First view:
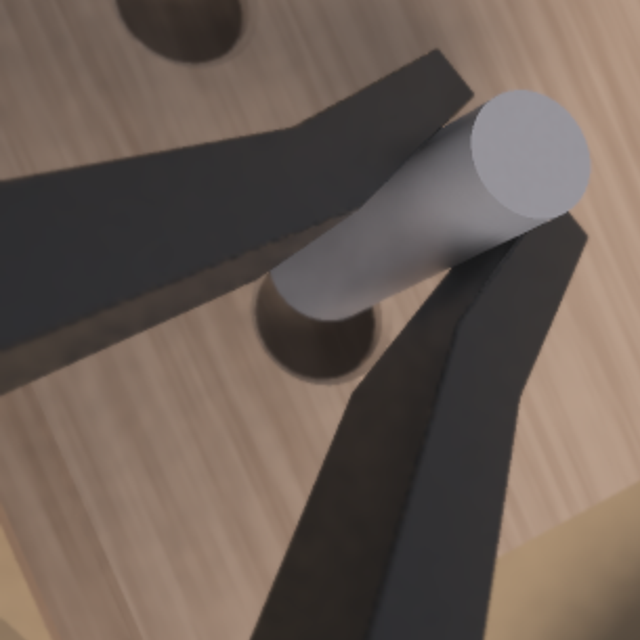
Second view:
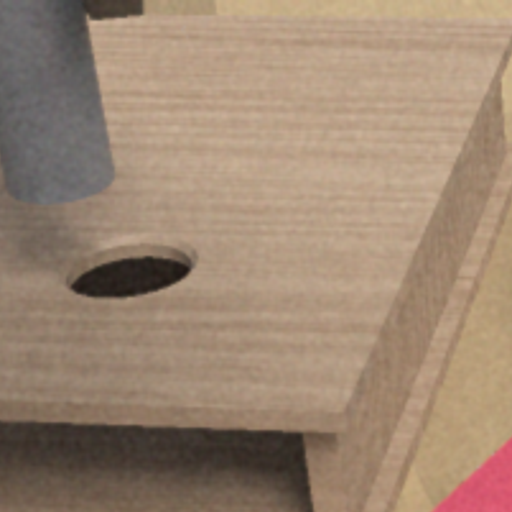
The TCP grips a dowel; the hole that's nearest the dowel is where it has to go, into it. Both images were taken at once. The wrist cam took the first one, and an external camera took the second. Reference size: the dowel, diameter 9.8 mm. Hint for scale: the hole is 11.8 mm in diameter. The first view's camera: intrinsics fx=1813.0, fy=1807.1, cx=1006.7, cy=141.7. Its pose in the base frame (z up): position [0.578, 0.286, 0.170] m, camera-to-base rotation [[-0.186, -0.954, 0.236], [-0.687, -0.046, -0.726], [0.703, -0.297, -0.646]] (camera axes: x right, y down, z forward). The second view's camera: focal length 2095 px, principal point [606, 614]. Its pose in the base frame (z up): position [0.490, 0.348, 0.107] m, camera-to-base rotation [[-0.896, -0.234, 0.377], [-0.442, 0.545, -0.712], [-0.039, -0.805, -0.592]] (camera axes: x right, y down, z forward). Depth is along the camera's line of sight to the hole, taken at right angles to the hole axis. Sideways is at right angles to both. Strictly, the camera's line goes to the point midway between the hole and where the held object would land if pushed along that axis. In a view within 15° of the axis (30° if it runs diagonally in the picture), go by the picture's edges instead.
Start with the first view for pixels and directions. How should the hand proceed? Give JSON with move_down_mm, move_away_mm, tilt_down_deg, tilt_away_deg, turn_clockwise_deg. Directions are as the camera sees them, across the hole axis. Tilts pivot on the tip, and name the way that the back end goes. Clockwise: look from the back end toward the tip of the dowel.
{"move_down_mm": 3.7, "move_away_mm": 3.2, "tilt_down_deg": 0, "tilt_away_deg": 0, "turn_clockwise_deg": 0}
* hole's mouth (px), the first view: [323, 313]
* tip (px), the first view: [325, 263]
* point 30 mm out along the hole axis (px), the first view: [498, 223]
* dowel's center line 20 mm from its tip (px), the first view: [445, 200]
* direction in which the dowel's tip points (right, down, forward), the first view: [-0.70, 0.29, 0.65]
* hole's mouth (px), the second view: [128, 265]
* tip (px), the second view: [60, 180]
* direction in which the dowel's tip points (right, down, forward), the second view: [0.03, 0.80, 0.60]
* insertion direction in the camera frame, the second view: [0.04, 0.80, 0.59]
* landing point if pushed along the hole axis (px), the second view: [82, 282]
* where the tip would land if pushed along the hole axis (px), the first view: [272, 293]
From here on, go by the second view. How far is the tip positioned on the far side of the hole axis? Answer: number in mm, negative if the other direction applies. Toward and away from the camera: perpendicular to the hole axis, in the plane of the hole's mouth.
-2.1
